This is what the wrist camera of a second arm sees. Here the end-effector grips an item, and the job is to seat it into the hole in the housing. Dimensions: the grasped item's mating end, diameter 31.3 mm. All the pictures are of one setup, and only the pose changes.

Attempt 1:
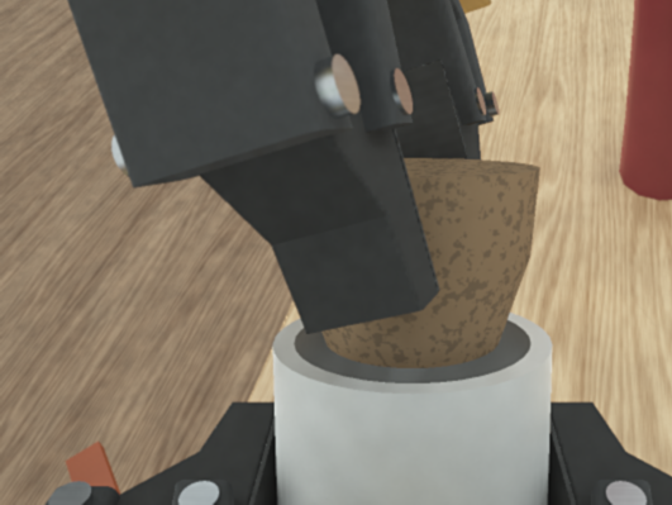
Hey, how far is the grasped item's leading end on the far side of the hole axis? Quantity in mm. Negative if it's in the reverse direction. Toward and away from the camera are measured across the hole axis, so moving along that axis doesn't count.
0.0
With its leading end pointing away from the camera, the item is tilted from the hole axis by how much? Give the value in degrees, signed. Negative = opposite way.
0.0
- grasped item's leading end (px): (412, 335)
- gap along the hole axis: 0.1 mm

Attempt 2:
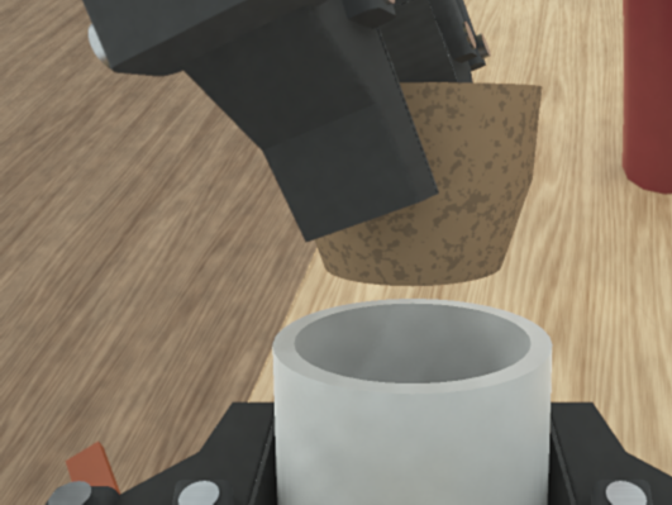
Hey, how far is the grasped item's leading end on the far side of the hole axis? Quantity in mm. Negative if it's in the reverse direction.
0.0
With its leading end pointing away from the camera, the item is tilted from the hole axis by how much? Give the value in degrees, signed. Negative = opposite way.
0.2
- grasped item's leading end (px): (413, 263)
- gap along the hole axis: 10.3 mm

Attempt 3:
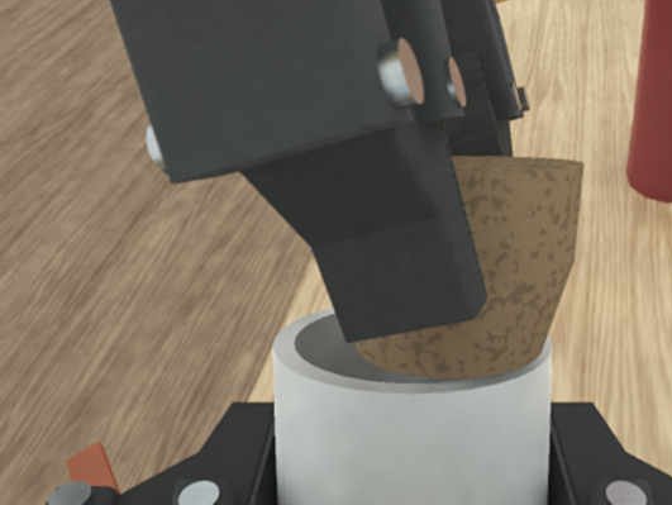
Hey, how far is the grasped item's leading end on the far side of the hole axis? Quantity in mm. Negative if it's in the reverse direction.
-4.8
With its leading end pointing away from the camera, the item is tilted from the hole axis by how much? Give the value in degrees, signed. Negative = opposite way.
-0.4
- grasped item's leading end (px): (449, 342)
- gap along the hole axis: 0.8 mm

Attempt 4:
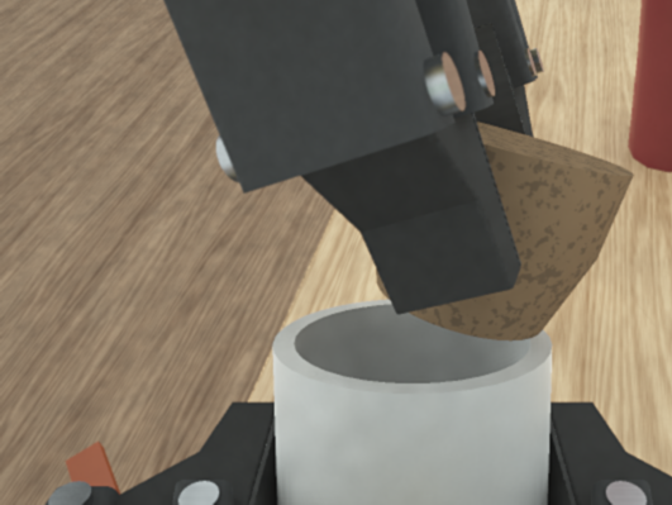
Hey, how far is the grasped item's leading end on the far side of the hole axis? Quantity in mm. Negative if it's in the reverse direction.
1.9
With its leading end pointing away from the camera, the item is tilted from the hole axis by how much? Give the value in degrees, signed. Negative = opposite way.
4.2
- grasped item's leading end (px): (459, 299)
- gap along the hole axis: 4.7 mm

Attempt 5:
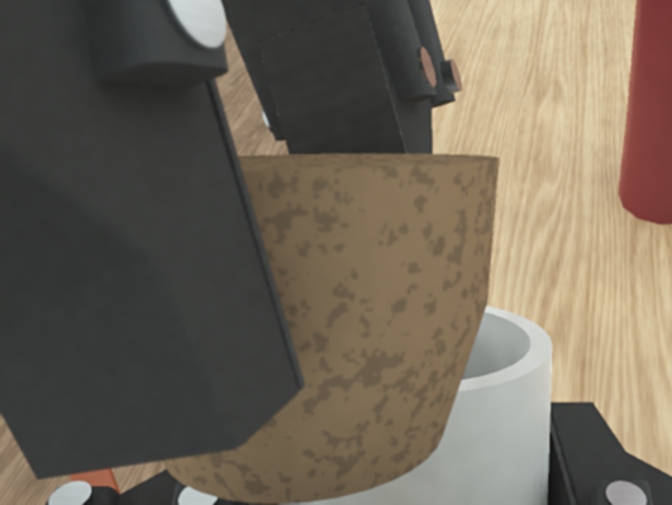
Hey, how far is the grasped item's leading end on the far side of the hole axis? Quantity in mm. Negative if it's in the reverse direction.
-32.2
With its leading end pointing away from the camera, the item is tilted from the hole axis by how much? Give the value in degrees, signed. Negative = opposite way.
-1.6
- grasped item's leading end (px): (307, 427)
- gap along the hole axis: 3.1 mm

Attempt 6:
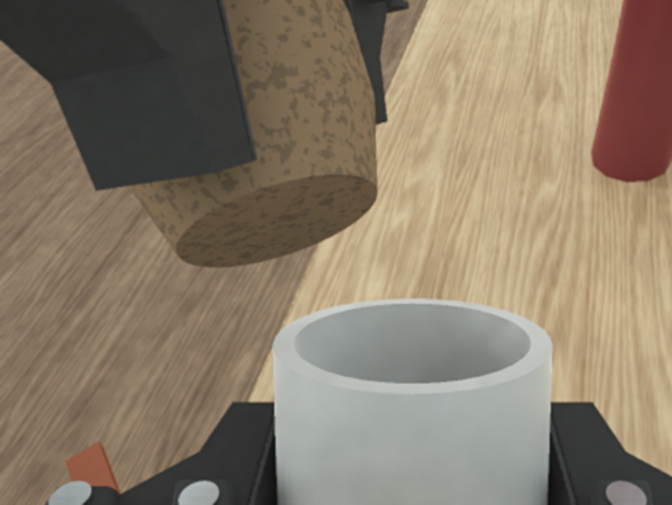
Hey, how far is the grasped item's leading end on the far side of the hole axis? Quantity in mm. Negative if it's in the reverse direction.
-10.1
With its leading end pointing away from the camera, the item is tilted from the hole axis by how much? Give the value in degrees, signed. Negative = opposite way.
-28.3
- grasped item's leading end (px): (281, 224)
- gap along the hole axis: 17.5 mm

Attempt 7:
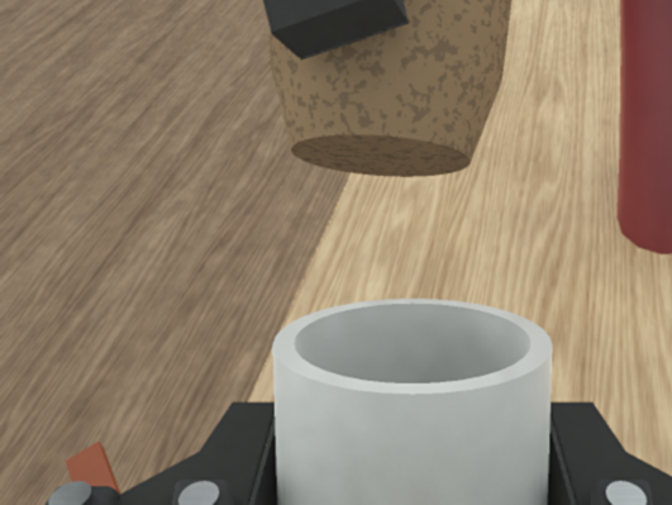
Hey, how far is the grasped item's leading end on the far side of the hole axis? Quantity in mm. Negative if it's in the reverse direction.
0.9
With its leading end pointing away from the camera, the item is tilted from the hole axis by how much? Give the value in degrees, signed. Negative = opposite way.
-16.7
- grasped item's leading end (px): (381, 158)
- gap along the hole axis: 24.4 mm
